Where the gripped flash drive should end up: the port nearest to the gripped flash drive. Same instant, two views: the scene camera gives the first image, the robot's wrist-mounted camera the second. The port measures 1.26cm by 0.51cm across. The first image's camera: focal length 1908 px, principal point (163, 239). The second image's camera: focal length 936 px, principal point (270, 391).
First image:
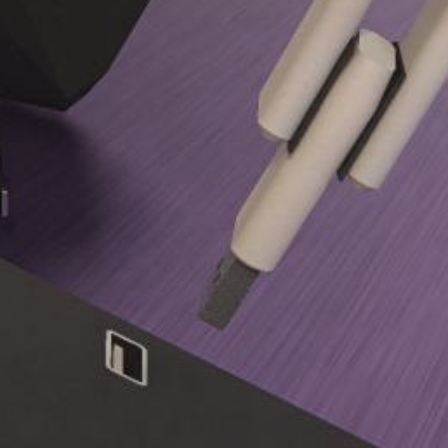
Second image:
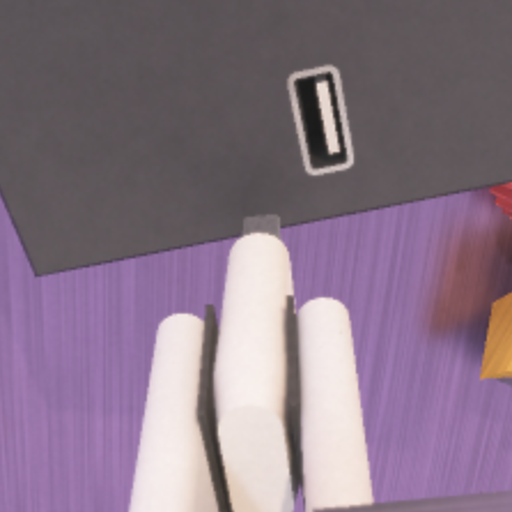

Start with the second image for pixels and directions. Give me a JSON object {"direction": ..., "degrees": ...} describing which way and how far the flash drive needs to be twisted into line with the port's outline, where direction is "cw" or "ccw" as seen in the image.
{"direction": "ccw", "degrees": 5}
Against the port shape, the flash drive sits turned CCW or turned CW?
CW
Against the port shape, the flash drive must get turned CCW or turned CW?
CCW
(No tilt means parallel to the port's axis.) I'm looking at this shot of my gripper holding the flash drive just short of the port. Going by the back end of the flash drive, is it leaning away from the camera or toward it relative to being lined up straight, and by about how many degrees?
Toward the camera, 6°
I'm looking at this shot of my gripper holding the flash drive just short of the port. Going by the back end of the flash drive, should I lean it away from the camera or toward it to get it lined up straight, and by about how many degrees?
Away from the camera, 6°
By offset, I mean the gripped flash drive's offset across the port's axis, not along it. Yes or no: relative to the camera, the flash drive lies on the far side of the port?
Yes
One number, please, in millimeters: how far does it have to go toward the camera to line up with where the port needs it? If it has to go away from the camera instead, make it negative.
+14.8 mm
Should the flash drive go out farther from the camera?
No
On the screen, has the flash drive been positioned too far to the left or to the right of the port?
It has been positioned too far to the left.
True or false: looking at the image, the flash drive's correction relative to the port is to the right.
True
